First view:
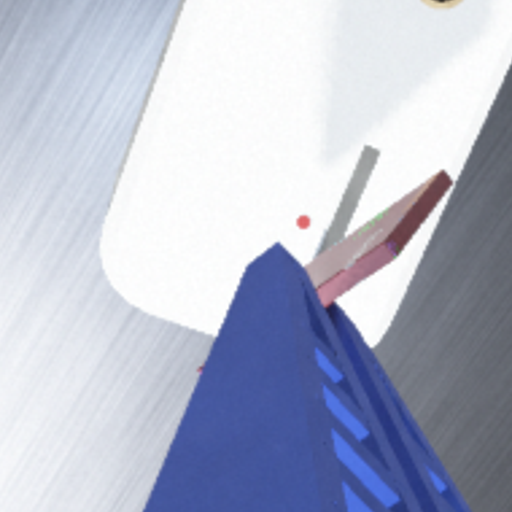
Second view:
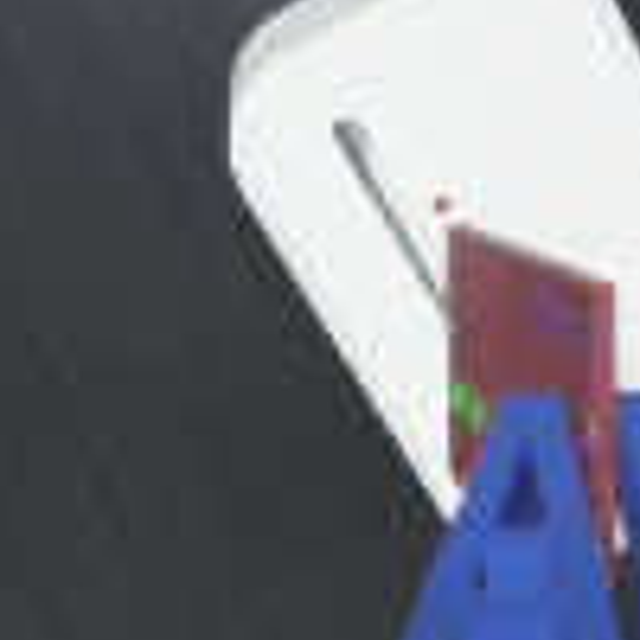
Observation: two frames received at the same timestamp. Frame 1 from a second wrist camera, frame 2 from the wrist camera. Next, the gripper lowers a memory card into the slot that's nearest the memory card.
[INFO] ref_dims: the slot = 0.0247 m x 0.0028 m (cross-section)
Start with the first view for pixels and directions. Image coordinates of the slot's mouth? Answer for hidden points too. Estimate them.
[334, 232]

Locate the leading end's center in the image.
[365, 232]

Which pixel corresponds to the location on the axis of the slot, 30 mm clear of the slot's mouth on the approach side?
[346, 333]

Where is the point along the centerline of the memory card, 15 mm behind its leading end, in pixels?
[334, 268]

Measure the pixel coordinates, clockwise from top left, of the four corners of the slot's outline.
[361, 142], [382, 150], [309, 318], [288, 311]

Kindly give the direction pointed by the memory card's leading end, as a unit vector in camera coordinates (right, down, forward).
[0.35, -0.28, 0.90]

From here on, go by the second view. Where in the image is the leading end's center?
[456, 353]

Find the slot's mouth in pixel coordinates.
[403, 225]

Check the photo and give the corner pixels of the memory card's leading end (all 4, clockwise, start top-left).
[443, 223], [465, 221], [470, 478], [448, 481]

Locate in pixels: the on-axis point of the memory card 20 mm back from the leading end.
[543, 403]

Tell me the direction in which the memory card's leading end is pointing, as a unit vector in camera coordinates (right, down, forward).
[-0.32, -0.22, 0.92]

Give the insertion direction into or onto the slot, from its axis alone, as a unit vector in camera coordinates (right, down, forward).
[-0.06, -0.38, 0.92]

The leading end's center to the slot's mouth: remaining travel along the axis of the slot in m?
0.0176 m

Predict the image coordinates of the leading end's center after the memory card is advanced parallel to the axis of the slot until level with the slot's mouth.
[440, 288]

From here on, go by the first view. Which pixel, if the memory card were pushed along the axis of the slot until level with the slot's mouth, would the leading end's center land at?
[357, 181]

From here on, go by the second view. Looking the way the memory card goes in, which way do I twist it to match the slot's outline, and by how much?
Counterclockwise, 30°

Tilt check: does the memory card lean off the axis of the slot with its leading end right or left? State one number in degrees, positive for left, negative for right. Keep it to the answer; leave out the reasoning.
17

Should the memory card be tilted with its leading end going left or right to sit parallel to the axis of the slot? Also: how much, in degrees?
17 degrees right

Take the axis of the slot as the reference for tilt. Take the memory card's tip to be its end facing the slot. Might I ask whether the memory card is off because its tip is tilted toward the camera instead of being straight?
No

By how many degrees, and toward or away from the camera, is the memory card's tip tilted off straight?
5 degrees, away from the camera.

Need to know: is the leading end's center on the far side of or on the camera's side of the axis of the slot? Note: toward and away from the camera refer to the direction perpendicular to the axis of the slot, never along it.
far side

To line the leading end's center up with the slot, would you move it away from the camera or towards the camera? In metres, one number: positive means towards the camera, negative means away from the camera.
0.0072
